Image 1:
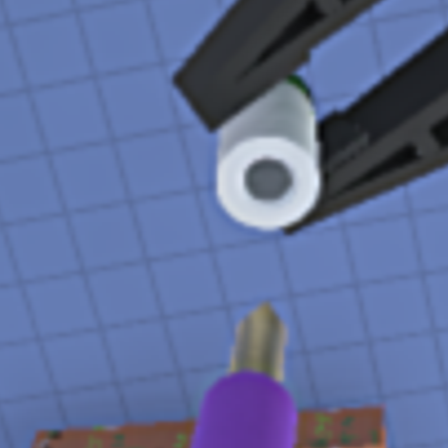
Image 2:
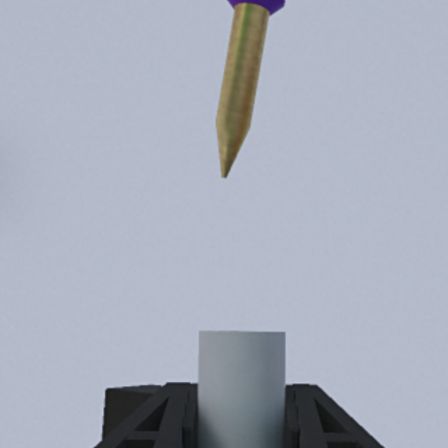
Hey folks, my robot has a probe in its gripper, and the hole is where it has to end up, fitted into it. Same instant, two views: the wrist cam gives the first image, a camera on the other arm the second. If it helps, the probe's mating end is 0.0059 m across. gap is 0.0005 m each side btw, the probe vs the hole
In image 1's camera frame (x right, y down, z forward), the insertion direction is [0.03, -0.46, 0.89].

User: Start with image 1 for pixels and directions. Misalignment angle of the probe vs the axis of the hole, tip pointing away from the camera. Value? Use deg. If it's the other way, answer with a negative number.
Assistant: 8.2

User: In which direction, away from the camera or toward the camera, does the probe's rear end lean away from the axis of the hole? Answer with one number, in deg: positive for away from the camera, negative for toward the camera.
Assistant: -8.2
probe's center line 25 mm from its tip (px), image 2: (249, 27)
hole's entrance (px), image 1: (267, 183)
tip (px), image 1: (266, 304)
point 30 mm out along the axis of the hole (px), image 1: (268, 295)
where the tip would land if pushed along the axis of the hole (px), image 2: (222, 330)
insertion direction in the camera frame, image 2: [-0.01, 1.00, 0.01]
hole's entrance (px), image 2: (242, 331)
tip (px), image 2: (224, 177)

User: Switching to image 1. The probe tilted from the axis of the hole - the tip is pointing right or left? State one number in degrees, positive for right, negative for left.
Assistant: 3.9

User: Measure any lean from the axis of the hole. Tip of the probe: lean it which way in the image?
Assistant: Left
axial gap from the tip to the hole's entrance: 25 mm

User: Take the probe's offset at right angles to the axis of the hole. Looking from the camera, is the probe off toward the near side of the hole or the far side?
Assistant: Far side
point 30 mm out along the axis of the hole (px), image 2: (244, 146)
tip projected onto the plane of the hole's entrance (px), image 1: (266, 209)
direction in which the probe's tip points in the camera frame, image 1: [0.10, -0.33, 0.94]

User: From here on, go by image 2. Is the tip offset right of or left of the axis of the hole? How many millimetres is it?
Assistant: left, 3 mm

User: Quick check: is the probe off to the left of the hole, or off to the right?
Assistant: It's off to the left.
